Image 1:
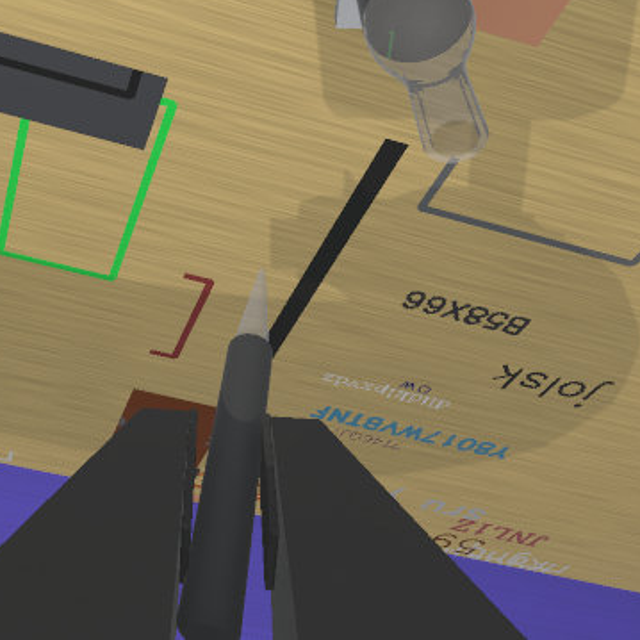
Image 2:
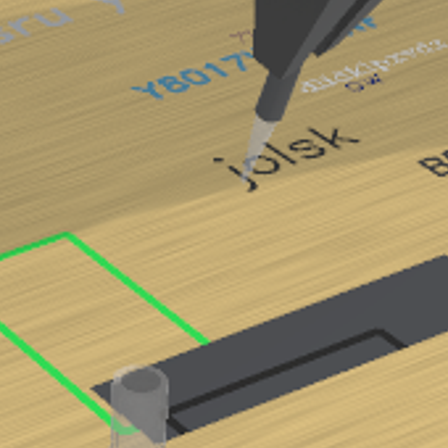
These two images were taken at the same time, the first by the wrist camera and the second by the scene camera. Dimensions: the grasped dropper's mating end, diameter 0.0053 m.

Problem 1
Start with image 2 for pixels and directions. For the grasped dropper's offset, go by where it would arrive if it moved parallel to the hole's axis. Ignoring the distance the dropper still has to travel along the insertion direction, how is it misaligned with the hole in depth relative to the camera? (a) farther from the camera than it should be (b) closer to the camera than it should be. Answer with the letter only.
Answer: a
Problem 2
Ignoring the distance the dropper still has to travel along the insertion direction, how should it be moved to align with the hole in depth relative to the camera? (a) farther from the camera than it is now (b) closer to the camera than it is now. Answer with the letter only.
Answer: b
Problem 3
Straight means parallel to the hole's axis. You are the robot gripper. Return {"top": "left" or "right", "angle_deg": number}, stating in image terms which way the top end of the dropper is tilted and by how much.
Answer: {"top": "right", "angle_deg": 14.1}
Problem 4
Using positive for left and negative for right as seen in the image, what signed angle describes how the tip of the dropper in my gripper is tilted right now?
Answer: 14.1°
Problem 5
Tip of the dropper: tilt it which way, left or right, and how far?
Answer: 14.1° to the right
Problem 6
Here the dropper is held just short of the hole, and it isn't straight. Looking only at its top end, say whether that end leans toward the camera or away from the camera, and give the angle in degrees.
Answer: Toward the camera, 1.7°
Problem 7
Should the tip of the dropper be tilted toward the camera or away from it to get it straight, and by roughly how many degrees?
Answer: Toward the camera, 1.7°
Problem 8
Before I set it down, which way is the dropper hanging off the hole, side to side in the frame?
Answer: Right
